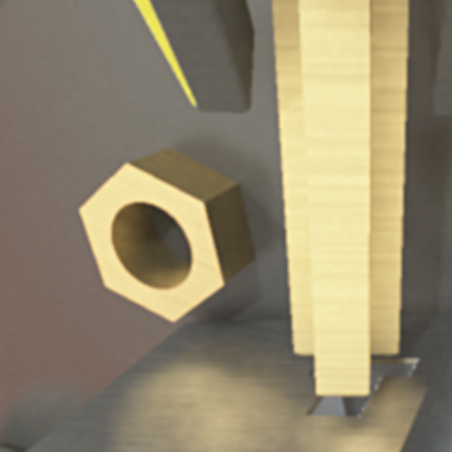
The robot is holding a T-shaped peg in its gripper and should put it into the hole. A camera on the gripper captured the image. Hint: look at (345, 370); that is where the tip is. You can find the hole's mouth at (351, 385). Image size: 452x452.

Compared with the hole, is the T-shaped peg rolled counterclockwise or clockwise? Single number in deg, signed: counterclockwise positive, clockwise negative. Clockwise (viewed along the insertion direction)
16
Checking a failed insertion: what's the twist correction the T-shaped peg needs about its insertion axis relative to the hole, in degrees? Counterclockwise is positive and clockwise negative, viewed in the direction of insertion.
-16°
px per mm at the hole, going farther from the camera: 2.4
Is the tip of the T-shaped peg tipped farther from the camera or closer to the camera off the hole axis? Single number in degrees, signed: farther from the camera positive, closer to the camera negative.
5
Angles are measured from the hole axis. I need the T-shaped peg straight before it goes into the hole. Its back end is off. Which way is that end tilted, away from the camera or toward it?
Toward the camera.
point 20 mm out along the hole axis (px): (331, 291)
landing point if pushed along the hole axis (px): (349, 389)
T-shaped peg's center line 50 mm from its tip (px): (340, 90)
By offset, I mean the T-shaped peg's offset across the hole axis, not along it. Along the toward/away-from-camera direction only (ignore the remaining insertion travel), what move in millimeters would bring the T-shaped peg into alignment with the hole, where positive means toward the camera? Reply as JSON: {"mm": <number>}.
{"mm": -1.4}
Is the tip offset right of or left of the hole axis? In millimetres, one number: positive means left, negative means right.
0.5
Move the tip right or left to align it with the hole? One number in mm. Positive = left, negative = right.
-0.5
